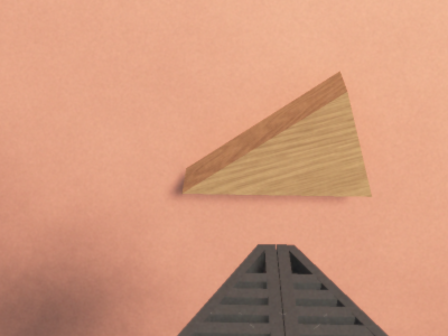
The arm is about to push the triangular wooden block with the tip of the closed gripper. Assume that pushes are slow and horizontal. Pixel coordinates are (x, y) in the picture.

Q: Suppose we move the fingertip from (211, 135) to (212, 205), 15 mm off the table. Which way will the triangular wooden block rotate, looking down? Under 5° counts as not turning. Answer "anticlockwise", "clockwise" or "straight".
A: anticlockwise

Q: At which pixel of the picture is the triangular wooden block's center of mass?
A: (297, 150)
